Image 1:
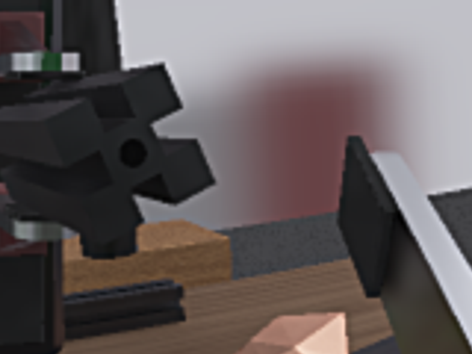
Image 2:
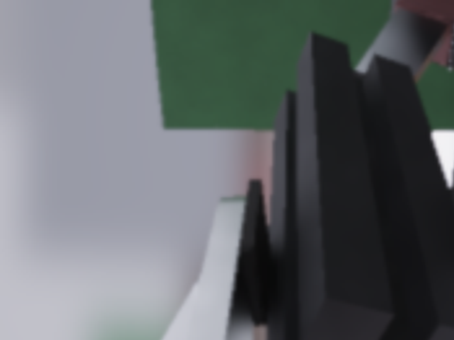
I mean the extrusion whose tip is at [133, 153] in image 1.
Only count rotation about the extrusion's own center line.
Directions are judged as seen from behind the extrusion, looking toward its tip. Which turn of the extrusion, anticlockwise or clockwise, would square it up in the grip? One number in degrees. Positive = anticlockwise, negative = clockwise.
25
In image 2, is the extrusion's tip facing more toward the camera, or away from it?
away
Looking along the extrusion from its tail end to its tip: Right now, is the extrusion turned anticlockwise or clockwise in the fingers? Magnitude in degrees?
clockwise, 25 degrees
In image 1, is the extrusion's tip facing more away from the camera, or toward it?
toward
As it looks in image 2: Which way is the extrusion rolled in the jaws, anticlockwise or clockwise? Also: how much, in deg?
clockwise, 25 degrees
